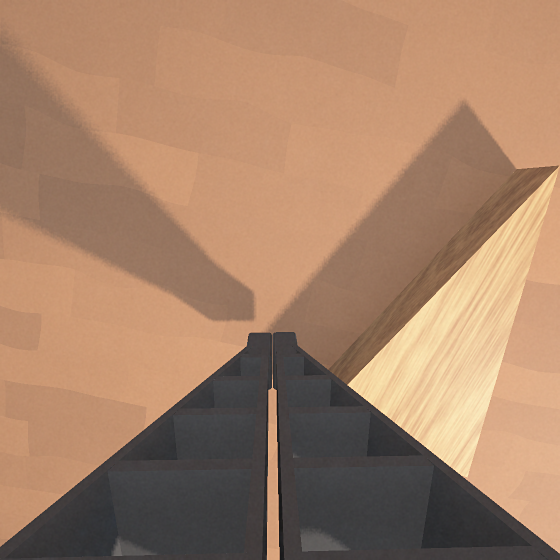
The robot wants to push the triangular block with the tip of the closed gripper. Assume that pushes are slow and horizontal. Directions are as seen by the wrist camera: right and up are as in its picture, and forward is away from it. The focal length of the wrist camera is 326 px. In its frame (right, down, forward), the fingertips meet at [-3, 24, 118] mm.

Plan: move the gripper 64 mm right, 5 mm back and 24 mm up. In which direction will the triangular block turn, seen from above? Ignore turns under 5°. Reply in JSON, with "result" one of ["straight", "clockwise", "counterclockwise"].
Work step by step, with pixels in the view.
The push goes from [272, 347] to [457, 280].
In the view, it goes mostly right.
The center of mass is at [426, 358]. Projected to the push's height, it's at [429, 361].
The push's line passes above the center of mass.
Pushing right, above the center of mass, turns it clockwise.
Answer: {"result": "clockwise"}
